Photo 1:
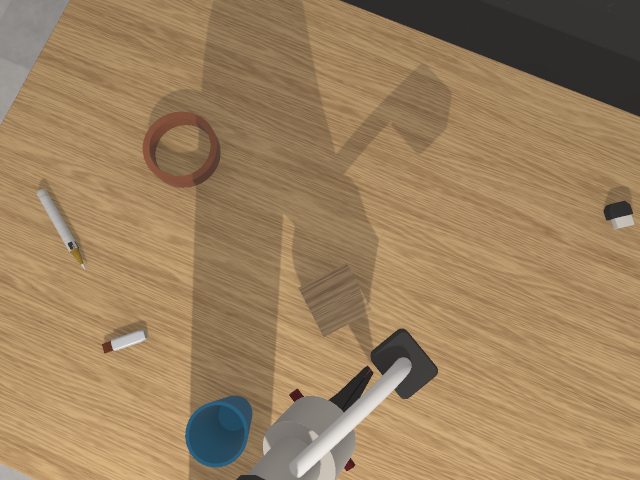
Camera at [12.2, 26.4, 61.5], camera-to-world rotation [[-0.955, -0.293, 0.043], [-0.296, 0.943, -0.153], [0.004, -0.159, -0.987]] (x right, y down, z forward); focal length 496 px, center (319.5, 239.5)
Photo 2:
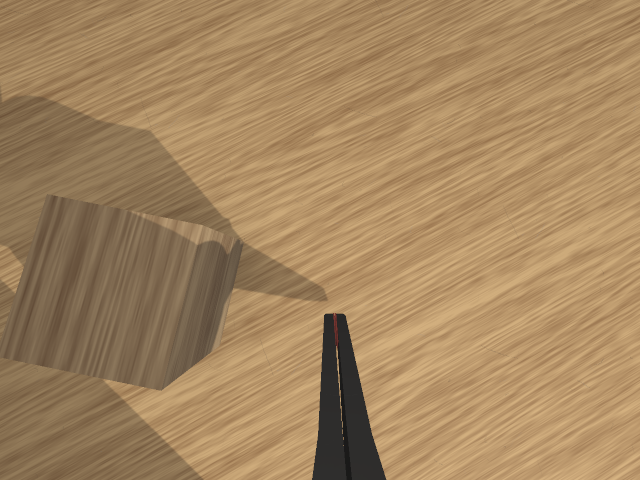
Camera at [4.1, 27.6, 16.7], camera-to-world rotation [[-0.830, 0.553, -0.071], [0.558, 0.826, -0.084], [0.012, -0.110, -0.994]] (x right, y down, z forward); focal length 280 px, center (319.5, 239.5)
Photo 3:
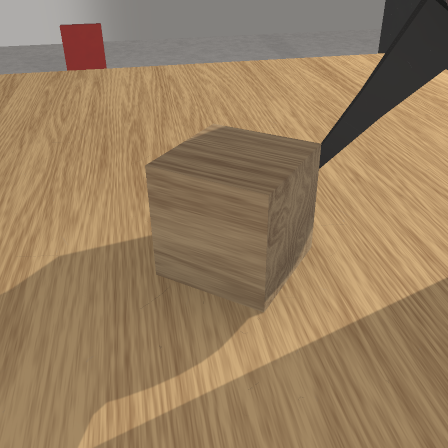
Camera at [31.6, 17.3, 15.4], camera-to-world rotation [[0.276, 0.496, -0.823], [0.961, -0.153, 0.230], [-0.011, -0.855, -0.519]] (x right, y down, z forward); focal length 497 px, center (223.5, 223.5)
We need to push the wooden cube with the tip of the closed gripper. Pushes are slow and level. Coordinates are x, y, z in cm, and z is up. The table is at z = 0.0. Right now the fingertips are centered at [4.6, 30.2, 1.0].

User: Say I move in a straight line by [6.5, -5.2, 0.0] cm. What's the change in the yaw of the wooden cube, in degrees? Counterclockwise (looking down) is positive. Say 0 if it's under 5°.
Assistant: -17
